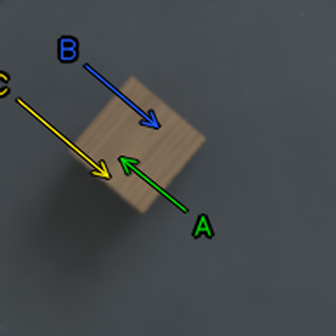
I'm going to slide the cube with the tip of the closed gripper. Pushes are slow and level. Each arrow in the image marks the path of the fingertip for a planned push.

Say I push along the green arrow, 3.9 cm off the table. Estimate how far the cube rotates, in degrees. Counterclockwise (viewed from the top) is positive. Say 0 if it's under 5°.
-40
